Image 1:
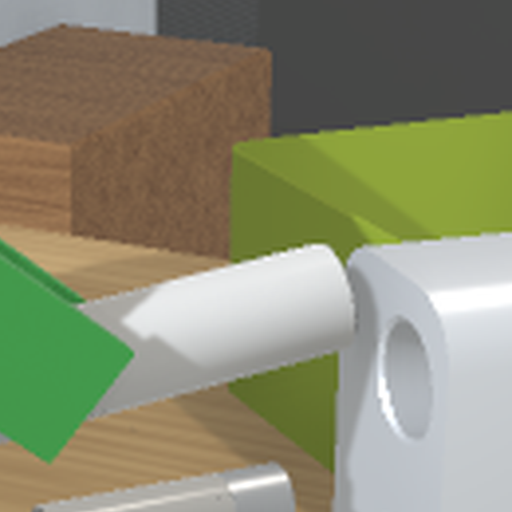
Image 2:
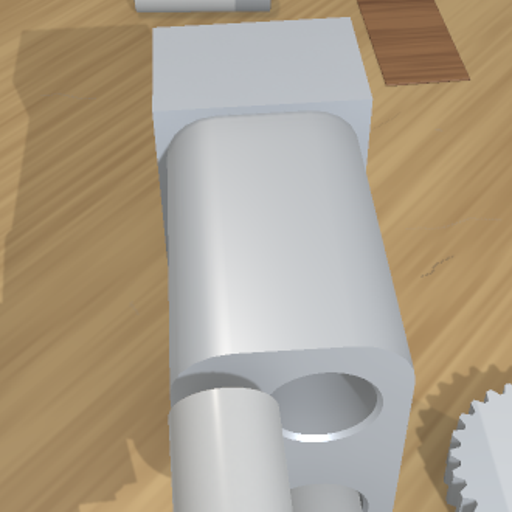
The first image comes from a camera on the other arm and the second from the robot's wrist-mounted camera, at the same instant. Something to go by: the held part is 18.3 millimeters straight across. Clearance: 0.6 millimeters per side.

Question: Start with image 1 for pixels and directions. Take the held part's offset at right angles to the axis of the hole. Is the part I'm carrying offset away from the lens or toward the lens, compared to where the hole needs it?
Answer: It's offset away from the lens.

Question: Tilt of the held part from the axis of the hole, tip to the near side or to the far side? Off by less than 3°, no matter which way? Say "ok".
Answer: ok

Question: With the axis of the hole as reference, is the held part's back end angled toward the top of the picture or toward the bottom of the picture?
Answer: Down

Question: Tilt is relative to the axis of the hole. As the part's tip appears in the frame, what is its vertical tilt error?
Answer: Tip tilted up
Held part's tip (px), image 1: (333, 295)
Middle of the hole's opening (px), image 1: (404, 380)
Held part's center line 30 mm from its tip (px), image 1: (166, 340)
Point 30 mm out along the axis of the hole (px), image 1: (231, 402)
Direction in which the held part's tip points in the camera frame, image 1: [0.91, -0.25, 0.34]
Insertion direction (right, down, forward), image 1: [0.92, -0.11, 0.37]
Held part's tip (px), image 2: (223, 411)
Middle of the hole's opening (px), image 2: (322, 408)
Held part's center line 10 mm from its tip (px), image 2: (229, 470)
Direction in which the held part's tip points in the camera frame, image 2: [-0.08, -0.75, 0.66]
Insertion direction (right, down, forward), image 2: [-0.05, -0.65, 0.75]
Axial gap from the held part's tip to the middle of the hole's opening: 5.4 mm
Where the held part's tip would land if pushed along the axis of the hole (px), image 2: (222, 383)
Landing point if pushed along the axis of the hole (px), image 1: (363, 292)

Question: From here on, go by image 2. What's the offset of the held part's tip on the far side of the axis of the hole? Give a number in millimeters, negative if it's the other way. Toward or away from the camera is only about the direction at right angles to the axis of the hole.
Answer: -10.5

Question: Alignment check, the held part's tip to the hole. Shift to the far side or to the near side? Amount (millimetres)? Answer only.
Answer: Far side, 10.5 mm
